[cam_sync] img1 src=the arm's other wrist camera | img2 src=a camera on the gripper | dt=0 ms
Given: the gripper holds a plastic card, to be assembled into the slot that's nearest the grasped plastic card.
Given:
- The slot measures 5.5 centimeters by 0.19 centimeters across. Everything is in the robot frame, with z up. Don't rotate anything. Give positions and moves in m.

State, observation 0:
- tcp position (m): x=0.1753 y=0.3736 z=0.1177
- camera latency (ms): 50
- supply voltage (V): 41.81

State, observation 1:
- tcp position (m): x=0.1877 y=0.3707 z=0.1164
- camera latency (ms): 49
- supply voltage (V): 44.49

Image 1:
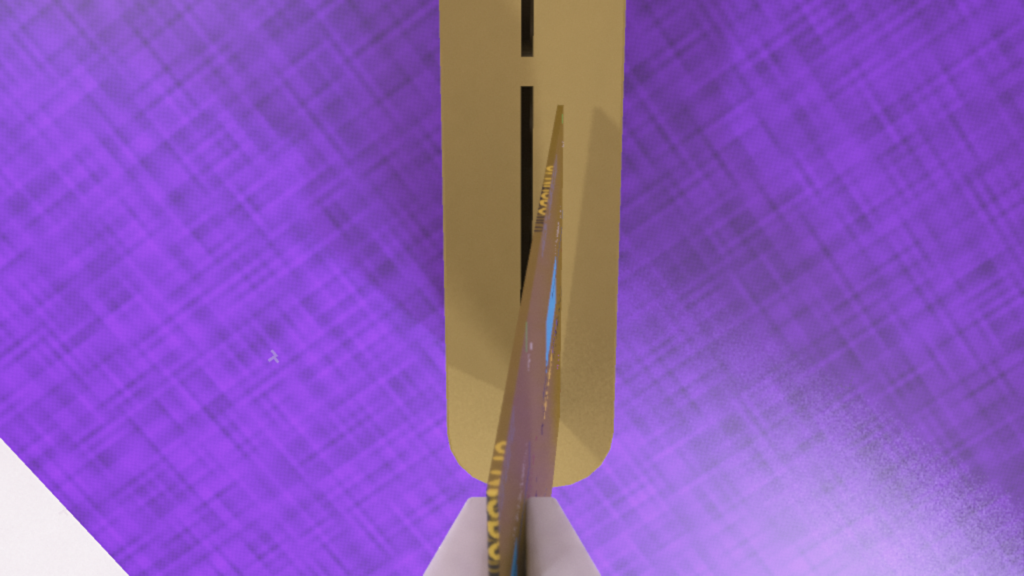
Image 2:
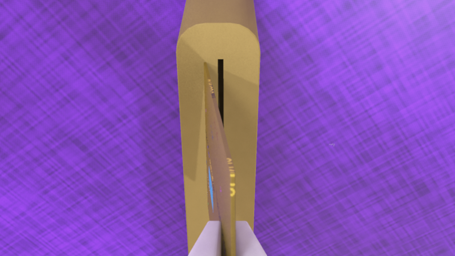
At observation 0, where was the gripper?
x=0.1753 y=0.3736 z=0.1177
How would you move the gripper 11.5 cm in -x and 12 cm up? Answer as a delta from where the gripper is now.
x=-0.1150 y=0.0000 z=0.1200
